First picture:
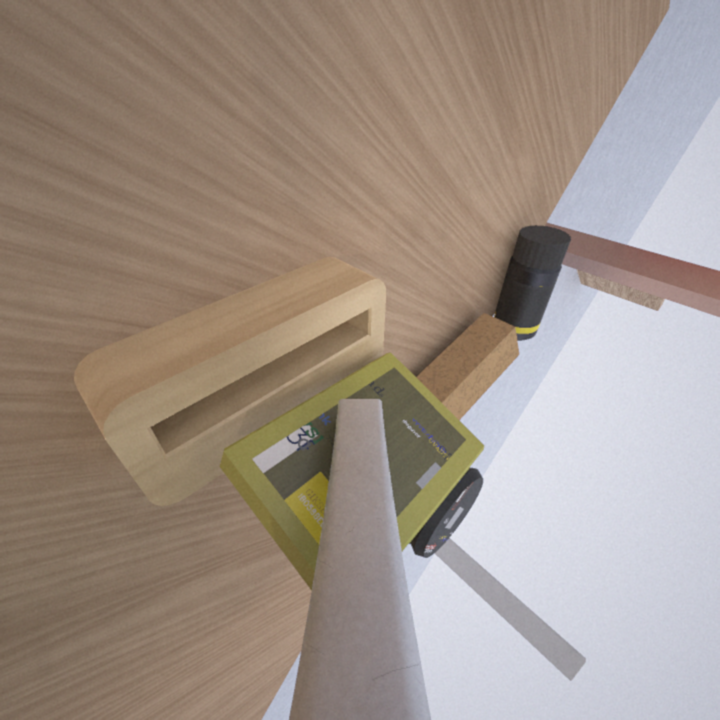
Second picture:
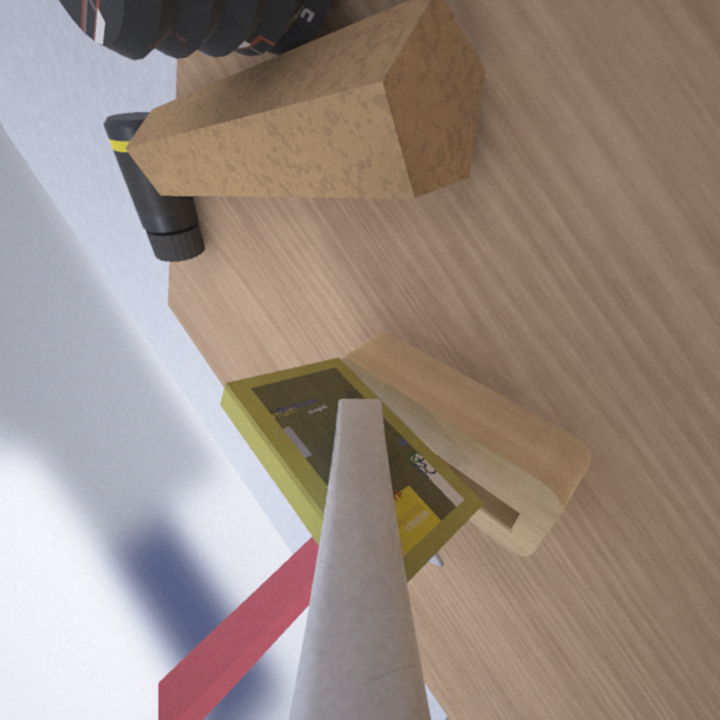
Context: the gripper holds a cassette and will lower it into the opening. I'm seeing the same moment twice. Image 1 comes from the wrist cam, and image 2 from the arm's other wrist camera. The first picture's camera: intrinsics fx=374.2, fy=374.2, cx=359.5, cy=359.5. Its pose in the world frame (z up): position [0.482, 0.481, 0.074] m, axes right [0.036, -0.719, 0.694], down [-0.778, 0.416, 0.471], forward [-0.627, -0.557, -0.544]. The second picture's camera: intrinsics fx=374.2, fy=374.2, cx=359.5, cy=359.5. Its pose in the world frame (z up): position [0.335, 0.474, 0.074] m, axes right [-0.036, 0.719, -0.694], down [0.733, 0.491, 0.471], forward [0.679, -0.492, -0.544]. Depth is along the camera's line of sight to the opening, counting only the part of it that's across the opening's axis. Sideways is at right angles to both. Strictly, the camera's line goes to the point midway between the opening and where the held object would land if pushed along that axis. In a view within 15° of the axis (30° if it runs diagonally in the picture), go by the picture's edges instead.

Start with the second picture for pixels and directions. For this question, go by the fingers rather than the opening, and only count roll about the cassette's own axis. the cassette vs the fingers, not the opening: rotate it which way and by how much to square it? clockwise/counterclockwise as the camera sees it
counterclockwise, 10.4°

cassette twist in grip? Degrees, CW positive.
+10.4°

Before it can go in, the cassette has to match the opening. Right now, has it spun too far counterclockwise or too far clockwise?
clockwise

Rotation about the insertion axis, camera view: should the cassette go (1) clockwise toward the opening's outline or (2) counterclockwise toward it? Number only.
2

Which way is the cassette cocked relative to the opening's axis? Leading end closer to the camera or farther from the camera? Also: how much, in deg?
18.5 deg farther

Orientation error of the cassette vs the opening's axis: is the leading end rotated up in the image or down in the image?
down
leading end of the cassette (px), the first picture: (318, 397)
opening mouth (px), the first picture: (282, 372)
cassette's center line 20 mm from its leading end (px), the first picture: (373, 459)
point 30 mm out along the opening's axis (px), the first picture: (378, 453)
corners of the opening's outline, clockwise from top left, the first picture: (151, 428), (370, 309), (369, 335), (166, 455)
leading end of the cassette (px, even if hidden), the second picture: (398, 429)
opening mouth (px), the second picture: (421, 455)
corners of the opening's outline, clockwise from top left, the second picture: (351, 395), (519, 514), (510, 530), (352, 413)
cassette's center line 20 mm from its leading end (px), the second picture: (346, 455)
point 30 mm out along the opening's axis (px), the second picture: (345, 532)
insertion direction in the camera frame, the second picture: [0.69, -0.47, 0.54]
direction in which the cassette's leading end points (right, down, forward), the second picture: [0.67, -0.16, 0.72]
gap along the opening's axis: 3.9 mm
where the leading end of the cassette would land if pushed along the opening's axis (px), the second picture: (407, 421)
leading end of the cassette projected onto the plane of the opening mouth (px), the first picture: (308, 389)

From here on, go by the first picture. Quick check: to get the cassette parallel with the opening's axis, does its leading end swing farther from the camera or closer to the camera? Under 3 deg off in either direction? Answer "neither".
farther

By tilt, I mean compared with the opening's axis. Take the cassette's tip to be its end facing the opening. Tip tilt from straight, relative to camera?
18.9° toward the camera.
